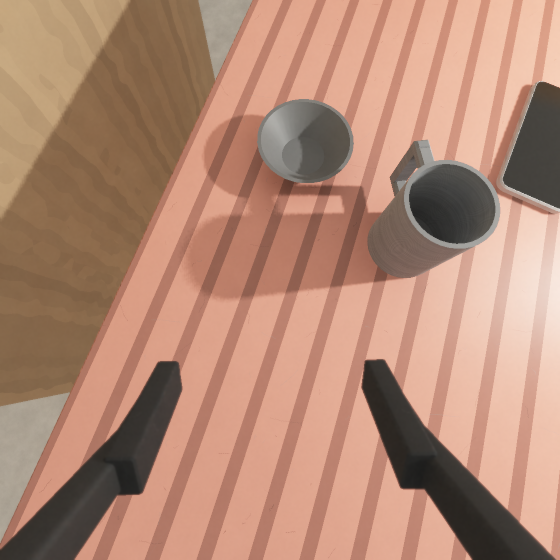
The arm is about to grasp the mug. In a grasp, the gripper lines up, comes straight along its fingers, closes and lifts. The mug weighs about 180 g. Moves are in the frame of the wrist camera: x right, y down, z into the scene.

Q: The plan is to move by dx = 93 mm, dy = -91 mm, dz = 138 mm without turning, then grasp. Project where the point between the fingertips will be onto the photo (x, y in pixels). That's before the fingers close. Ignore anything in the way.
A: (394, 205)

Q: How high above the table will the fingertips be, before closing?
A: 60 mm

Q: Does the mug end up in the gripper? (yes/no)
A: yes
